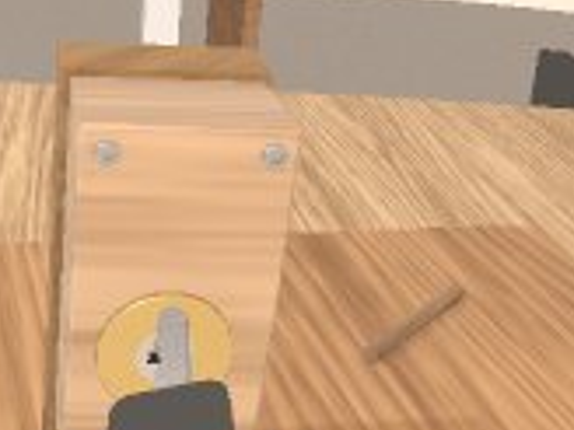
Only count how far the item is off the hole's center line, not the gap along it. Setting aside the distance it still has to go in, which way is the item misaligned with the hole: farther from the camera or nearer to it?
Nearer

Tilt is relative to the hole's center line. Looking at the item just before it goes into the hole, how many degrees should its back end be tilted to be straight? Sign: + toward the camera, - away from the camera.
+3°

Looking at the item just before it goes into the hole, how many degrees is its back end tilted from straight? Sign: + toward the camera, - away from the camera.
-3°

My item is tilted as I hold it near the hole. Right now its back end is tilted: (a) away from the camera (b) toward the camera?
a

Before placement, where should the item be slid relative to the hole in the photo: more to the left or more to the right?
It should be slid more to the left.

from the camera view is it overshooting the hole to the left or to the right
to the right

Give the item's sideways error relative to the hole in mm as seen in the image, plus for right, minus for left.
+3.4 mm

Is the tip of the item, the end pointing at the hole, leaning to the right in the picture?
Yes

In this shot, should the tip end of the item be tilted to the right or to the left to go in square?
It should be tilted to the left.

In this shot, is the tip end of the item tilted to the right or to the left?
It's tilted to the right.
